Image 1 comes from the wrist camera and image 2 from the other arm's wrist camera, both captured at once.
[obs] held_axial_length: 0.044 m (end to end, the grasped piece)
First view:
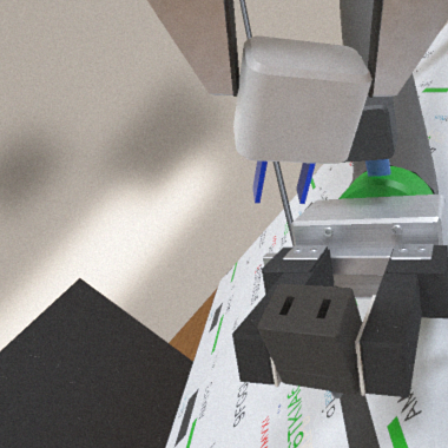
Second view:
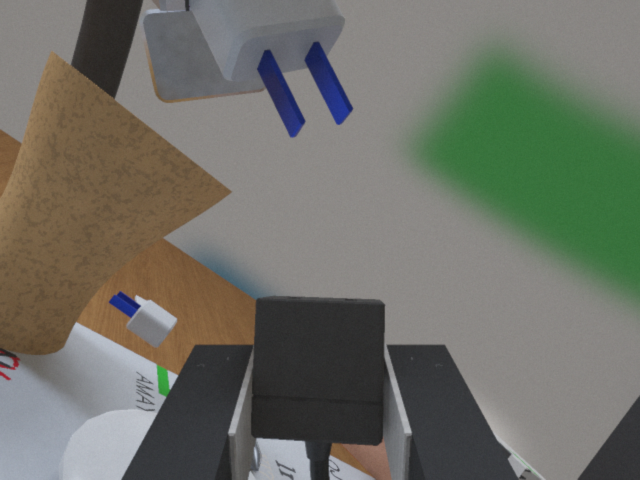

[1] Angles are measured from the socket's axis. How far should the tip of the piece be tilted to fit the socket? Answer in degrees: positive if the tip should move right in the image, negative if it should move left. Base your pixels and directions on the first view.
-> +23°

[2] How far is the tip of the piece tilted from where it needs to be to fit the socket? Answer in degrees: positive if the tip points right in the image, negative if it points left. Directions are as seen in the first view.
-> -23°

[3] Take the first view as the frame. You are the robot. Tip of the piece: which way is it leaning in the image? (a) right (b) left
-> b

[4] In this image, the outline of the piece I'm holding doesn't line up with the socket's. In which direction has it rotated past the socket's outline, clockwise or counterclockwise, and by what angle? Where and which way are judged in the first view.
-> Counterclockwise, 30°.

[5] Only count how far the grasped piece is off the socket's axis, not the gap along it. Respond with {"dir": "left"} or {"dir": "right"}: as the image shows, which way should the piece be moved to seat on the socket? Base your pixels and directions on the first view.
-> {"dir": "left"}

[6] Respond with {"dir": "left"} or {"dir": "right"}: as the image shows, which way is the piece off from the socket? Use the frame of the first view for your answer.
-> {"dir": "right"}

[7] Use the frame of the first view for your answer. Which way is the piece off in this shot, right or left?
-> It's off to the right.

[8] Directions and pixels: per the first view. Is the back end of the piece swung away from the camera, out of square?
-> No

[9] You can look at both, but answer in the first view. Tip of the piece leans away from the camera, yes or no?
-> Yes

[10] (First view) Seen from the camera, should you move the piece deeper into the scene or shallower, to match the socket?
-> Shallower

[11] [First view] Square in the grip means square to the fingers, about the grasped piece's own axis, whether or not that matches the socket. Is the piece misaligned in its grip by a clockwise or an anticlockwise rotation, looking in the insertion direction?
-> Anticlockwise
